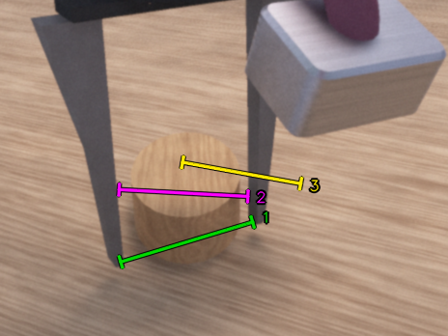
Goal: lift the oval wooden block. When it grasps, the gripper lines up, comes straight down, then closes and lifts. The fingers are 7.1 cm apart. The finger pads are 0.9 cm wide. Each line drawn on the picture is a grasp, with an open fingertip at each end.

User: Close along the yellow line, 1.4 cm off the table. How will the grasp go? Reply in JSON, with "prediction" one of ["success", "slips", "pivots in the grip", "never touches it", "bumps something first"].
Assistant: {"prediction": "bumps something first"}
